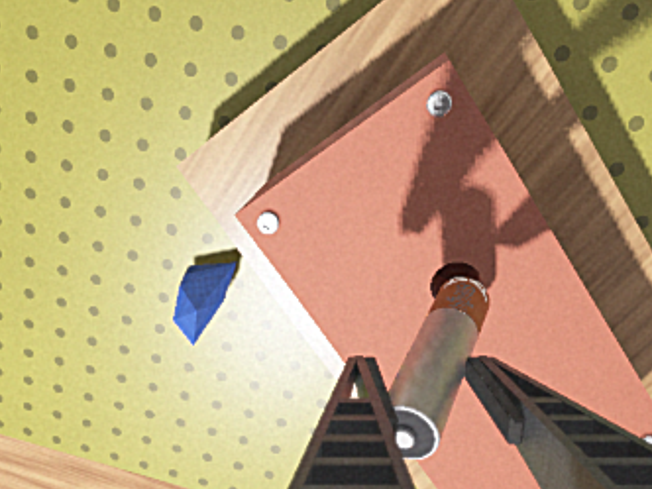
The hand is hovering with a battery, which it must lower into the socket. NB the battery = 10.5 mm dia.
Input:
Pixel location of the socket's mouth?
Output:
(456, 286)

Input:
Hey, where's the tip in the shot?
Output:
(463, 299)

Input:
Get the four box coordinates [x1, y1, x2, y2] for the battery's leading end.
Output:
[439, 277, 489, 321]

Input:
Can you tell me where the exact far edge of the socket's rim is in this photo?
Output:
(459, 309)

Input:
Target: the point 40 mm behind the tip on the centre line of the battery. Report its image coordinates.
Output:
(411, 418)

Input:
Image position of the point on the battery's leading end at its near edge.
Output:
(460, 277)

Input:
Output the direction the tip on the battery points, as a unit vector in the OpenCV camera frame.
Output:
[0.41, -0.52, 0.75]

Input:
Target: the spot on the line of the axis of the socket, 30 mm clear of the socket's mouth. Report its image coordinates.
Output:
(464, 348)

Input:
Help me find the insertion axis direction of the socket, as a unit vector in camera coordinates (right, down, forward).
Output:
[0.19, -0.43, 0.88]

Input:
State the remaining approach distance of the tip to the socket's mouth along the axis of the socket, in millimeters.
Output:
7 mm

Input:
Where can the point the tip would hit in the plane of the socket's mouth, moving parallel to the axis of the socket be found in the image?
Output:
(461, 287)

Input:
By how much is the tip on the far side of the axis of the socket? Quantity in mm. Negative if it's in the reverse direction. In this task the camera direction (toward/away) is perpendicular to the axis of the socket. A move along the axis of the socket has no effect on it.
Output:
0

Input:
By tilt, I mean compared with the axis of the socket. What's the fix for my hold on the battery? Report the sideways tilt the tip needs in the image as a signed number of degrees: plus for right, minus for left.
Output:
-15°

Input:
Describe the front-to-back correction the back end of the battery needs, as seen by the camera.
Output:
Leaning toward the camera
